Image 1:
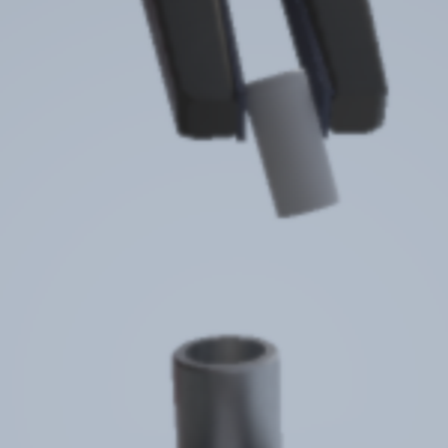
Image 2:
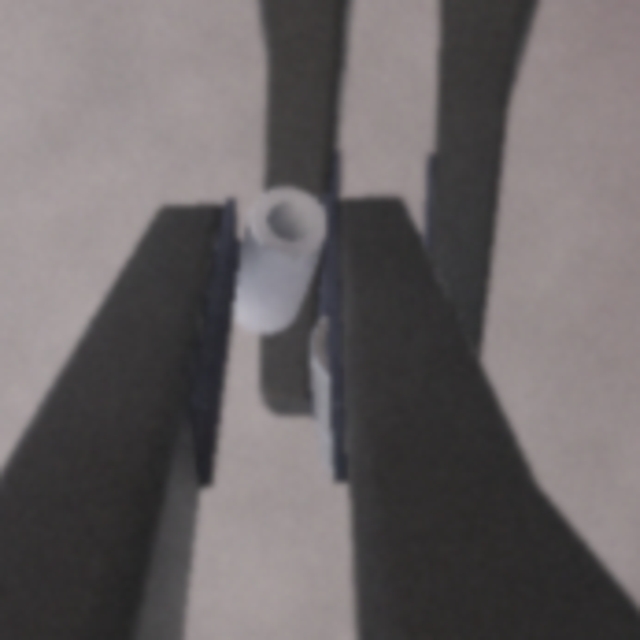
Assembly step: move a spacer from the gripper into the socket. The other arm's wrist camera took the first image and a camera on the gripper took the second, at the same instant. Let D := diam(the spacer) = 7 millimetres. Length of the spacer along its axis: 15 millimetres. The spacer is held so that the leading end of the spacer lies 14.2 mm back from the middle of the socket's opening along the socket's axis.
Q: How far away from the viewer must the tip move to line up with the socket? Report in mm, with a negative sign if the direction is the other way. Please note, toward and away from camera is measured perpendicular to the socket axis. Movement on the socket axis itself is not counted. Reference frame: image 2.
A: 3.5

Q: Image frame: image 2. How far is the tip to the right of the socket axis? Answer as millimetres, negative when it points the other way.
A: -10.0

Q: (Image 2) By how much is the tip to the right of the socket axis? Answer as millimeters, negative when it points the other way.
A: -10.0

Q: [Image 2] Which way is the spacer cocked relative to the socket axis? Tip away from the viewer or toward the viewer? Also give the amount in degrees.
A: Away, 8°

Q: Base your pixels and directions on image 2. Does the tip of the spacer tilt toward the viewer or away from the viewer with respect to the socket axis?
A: Away

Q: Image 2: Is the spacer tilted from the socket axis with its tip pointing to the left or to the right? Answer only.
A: Left
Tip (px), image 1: (308, 209)
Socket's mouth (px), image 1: (225, 350)
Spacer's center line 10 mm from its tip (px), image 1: (283, 119)
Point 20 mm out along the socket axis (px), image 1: (217, 165)
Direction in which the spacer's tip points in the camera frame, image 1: [0.28, 0.93, 0.25]
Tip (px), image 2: (262, 300)
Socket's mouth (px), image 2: (364, 343)
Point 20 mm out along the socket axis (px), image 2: (362, 226)
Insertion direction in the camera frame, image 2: [0.04, 0.67, 0.74]
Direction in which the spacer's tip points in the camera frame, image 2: [-0.19, 0.56, 0.81]
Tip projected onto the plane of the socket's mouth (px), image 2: (272, 378)
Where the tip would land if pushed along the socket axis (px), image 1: (310, 334)

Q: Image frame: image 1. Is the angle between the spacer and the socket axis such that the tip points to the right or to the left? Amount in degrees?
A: Right, 14°
